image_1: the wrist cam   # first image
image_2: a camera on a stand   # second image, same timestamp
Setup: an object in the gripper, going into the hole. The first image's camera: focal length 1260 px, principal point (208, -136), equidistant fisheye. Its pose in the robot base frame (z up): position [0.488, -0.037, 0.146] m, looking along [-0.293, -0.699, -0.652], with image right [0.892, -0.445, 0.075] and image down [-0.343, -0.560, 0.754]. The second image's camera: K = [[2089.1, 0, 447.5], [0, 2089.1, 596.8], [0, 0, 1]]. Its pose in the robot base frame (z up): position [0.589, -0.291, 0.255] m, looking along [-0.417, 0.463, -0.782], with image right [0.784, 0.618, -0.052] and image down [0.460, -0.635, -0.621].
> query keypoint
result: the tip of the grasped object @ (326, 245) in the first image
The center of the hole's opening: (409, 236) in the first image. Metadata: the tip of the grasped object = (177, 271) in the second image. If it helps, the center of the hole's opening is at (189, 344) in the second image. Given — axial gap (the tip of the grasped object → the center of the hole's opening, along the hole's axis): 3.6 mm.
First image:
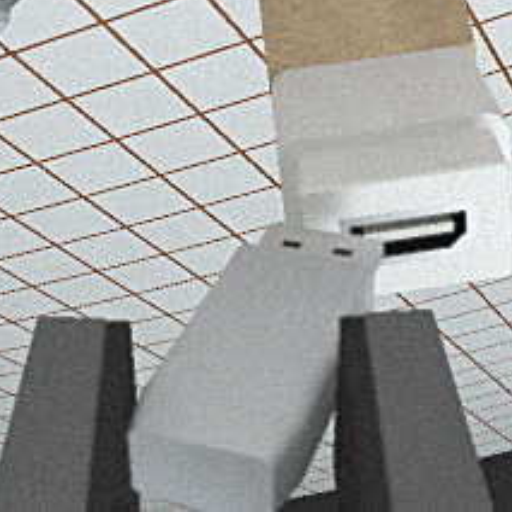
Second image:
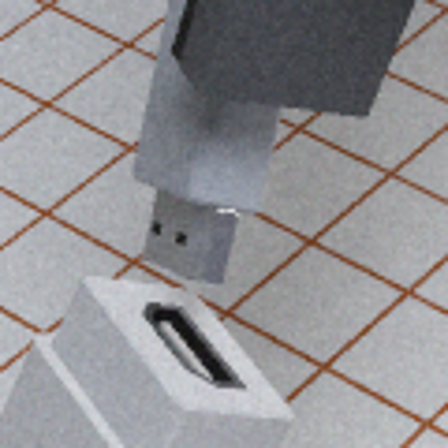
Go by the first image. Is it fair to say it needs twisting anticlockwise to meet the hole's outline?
Yes
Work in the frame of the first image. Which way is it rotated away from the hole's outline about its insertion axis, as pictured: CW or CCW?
CW
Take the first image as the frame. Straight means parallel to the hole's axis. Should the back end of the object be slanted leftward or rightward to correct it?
It should be slanted rightward.
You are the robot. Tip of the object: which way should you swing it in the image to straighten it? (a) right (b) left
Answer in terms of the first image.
b
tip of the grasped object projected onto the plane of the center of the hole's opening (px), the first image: (324, 231)
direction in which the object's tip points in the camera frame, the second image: [-0.25, 0.94, 0.23]
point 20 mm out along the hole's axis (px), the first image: (433, 325)
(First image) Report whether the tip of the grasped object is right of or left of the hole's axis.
left
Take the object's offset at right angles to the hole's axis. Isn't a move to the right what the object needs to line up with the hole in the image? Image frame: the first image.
Yes
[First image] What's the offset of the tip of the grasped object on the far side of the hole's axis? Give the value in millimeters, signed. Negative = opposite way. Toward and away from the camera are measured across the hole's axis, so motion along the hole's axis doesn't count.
-3.4
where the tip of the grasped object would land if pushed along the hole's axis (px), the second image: (165, 296)
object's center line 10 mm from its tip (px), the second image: (195, 188)
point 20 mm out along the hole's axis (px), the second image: (260, 198)
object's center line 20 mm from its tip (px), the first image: (275, 340)
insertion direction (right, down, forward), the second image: [-0.46, 0.76, 0.46]
